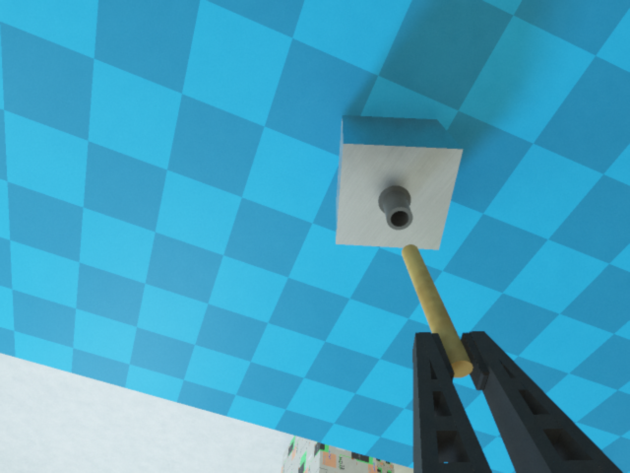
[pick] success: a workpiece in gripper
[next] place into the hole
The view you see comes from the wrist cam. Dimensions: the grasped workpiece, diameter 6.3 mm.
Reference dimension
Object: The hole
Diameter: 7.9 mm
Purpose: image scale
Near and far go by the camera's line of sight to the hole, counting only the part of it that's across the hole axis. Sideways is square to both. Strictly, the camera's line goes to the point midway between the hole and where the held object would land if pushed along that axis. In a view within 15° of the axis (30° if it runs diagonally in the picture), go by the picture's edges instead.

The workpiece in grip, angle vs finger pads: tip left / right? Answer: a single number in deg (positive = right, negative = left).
0
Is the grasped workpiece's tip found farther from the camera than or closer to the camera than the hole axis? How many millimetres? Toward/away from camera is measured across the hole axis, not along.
closer, 0.7 mm
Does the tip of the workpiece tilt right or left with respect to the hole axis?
left
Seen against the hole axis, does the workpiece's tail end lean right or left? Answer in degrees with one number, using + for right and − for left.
4
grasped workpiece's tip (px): [409, 251]
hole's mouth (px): [399, 218]
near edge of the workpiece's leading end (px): [407, 244]
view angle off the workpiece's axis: 35°
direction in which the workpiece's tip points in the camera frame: [-0.01, -0.51, 0.86]
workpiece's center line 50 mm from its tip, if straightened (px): [440, 356]
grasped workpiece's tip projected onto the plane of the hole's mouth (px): [399, 217]
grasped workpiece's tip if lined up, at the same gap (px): [409, 253]
